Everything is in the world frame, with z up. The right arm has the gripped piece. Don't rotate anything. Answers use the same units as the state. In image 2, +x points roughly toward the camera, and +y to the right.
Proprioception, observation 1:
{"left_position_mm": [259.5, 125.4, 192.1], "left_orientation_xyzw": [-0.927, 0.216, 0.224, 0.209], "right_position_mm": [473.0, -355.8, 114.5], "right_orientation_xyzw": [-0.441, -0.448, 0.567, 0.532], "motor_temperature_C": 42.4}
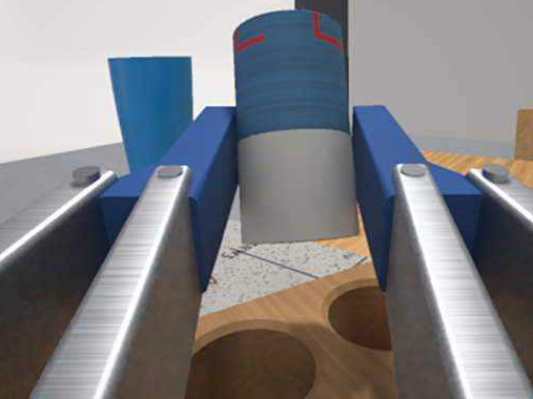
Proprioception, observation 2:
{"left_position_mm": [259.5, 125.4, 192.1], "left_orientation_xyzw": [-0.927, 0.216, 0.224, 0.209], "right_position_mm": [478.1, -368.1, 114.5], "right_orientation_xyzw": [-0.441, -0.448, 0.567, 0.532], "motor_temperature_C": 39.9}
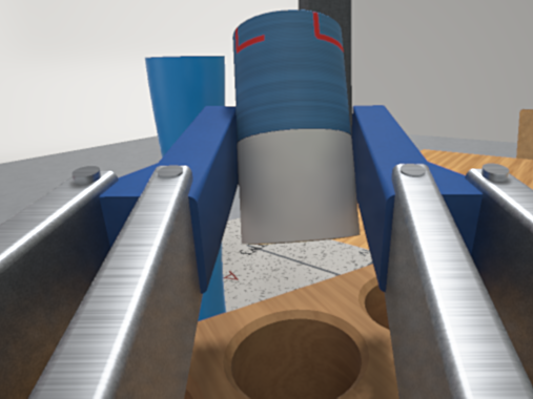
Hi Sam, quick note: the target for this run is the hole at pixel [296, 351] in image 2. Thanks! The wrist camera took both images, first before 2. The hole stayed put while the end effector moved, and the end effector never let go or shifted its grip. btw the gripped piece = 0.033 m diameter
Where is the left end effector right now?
[259.5, 125.4, 192.1]
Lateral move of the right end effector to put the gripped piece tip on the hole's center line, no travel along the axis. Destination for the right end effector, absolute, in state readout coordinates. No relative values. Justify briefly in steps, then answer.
Now at [478.1, -368.1, 114.5]
Move by [7.9, -1.9, 0.0]
x: 478.1 + 7.9 = 486.0
y: -368.1 - 1.9 = -370.0
z: 114.5 + 0.0 = 114.5
So: [486.0, -370.0, 114.5]
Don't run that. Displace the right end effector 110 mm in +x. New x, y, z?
[588.1, -368.1, 114.5]
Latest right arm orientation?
[-0.441, -0.448, 0.567, 0.532]
